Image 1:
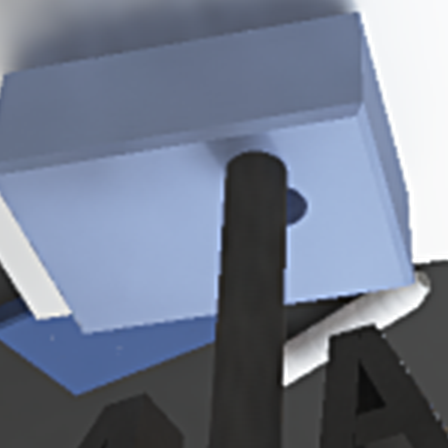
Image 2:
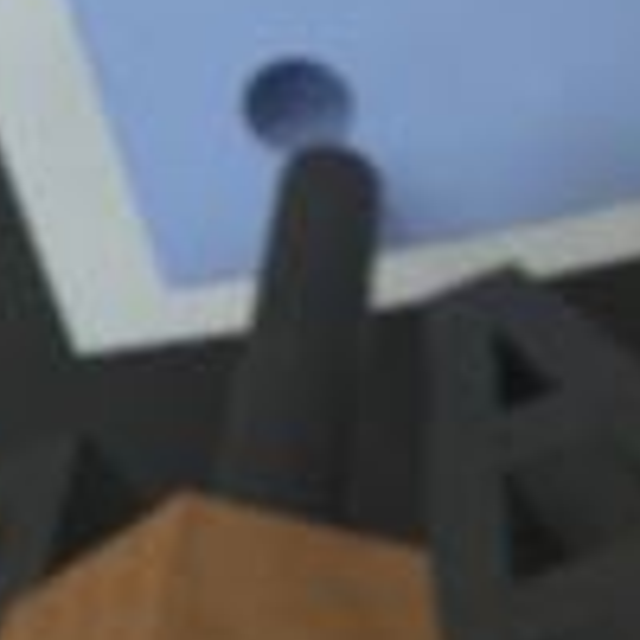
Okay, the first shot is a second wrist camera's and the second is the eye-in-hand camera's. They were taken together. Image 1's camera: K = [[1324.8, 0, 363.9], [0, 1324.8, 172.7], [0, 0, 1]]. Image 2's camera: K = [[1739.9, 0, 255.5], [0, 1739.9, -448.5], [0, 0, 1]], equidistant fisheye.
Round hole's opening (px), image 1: (275, 206)
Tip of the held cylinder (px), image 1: (256, 172)
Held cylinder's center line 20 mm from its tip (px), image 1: (250, 328)
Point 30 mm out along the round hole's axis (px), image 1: (268, 445)
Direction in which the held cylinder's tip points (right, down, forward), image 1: [-0.02, -0.75, 0.67]
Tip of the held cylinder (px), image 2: (329, 188)
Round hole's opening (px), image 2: (297, 107)
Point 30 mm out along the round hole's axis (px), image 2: (244, 402)
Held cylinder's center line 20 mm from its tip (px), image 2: (303, 368)
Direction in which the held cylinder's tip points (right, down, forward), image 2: [0.11, -0.14, 0.98]
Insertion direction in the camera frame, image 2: [0.10, -0.17, 0.98]
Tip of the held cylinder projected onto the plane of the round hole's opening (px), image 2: (329, 186)
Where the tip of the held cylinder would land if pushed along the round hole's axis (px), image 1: (256, 170)
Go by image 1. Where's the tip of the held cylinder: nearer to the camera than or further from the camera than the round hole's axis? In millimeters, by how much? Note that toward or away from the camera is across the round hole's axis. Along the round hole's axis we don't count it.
6 mm nearer
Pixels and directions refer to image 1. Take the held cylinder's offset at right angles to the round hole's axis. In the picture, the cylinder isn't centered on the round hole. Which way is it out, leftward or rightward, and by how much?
Leftward, 2 mm
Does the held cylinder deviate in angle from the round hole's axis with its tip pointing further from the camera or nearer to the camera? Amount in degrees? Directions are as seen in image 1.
2° nearer
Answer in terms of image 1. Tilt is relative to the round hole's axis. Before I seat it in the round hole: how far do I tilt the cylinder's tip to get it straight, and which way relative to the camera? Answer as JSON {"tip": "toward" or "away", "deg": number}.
{"tip": "away", "deg": 2}
